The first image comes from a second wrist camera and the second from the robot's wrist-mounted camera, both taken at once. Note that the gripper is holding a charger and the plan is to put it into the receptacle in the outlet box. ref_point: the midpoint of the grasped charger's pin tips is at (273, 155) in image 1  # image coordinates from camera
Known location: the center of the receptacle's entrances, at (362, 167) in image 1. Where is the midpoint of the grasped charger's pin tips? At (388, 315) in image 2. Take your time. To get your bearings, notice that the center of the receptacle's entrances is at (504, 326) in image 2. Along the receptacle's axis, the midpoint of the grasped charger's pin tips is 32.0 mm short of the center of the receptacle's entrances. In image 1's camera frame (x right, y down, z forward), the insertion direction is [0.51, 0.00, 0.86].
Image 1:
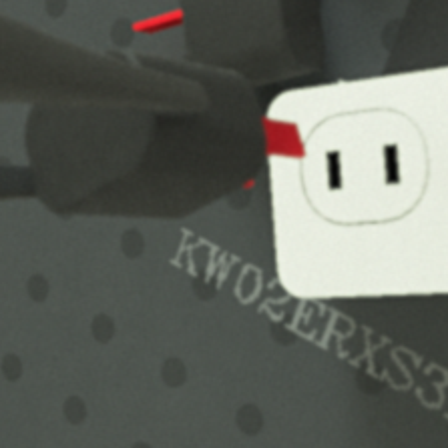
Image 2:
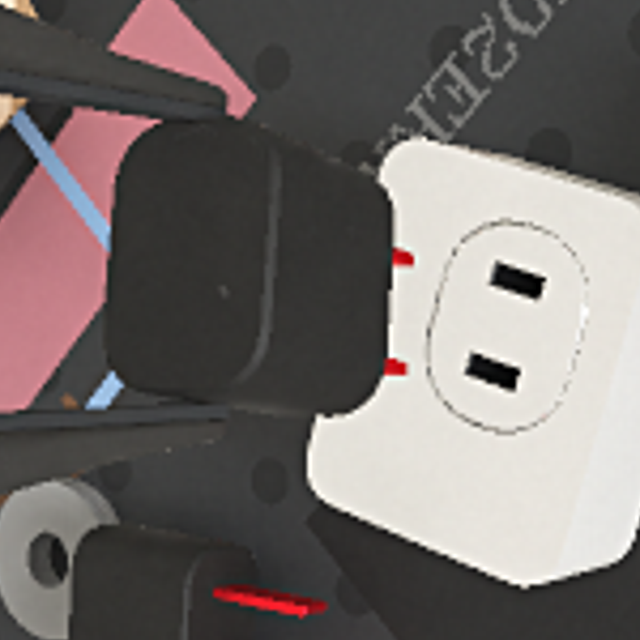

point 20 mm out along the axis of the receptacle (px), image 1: (314, 165)
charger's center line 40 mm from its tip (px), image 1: (102, 134)
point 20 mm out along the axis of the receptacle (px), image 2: (427, 325)
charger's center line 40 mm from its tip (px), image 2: (205, 259)
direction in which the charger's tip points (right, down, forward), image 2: [0.41, 0.12, 0.90]
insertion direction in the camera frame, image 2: [0.51, 0.00, 0.86]
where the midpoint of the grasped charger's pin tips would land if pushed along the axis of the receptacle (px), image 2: (517, 318)
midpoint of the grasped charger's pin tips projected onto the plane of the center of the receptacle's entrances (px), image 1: (354, 160)
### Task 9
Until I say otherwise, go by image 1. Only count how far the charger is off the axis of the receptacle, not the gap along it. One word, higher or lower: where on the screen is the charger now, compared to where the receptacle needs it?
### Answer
higher
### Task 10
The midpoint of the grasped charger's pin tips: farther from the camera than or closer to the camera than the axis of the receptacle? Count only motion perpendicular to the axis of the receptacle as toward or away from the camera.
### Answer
farther
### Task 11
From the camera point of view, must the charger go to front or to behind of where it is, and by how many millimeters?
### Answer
To front, 2 mm
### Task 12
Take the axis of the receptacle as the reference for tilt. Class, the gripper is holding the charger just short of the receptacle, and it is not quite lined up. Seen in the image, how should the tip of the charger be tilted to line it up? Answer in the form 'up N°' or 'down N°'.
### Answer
up 3°
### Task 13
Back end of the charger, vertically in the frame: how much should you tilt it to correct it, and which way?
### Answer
3°, down
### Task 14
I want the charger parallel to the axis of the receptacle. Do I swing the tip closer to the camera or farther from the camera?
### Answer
farther
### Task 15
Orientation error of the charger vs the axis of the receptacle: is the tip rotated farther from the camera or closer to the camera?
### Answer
closer
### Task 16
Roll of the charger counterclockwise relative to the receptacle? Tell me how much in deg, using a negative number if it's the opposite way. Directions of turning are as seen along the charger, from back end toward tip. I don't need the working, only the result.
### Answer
+17
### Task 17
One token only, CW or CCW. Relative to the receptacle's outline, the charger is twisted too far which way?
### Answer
CCW
